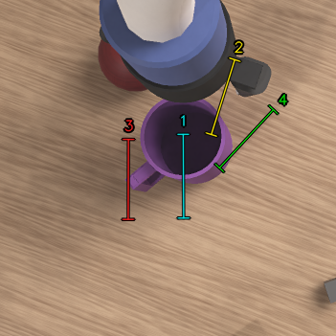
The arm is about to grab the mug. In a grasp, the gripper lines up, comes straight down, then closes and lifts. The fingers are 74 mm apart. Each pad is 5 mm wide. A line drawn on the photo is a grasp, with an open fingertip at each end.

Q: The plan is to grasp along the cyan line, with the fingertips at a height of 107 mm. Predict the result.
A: The fingers miss it, and close on air.
